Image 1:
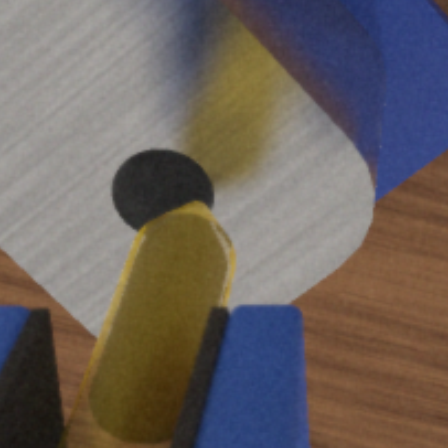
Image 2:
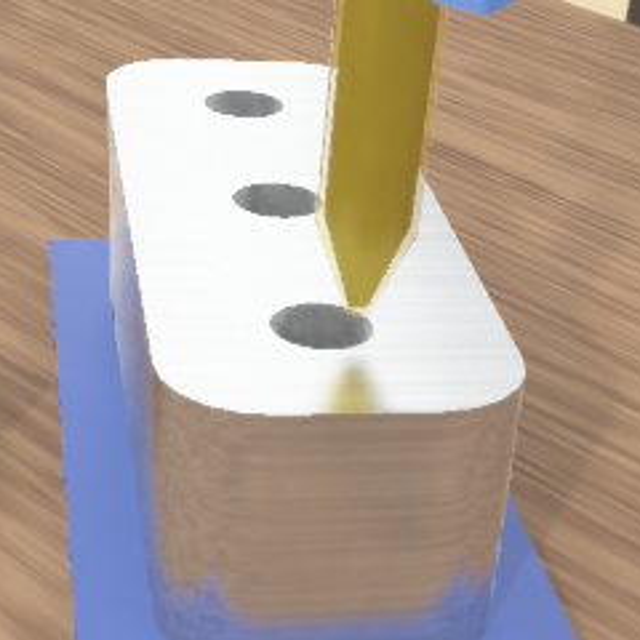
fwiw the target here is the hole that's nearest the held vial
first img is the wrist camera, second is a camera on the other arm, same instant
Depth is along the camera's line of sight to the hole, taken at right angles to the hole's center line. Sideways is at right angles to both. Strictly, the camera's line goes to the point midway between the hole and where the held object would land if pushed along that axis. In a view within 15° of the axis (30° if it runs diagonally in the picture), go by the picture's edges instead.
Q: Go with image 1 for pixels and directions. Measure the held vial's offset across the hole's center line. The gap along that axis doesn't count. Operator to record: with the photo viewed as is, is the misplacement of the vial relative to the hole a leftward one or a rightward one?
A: Rightward
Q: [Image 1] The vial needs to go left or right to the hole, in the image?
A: Left
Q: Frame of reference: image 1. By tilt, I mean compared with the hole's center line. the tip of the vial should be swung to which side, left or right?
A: right
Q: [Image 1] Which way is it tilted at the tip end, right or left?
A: left
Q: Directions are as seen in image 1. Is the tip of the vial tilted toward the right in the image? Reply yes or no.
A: no
